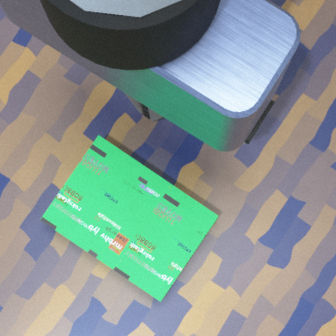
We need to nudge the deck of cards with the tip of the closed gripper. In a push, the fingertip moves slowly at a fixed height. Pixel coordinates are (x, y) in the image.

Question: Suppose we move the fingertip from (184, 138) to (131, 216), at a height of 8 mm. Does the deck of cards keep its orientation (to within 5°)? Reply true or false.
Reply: true
